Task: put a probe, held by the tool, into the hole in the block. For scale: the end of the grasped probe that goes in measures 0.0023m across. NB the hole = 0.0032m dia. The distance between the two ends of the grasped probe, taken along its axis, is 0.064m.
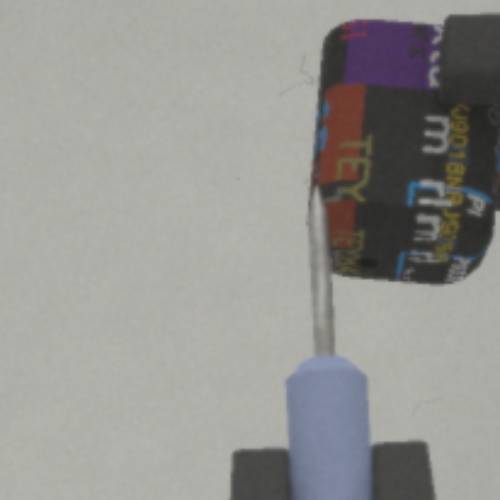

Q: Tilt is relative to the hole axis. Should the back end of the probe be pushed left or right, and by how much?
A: Left, 8°
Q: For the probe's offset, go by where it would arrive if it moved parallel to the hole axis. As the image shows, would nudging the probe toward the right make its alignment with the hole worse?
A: No
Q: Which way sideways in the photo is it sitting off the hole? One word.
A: left
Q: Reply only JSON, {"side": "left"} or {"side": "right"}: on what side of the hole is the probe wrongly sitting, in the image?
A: {"side": "left"}
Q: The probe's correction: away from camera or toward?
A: Away from the camera.
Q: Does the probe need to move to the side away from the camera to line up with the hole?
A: Yes
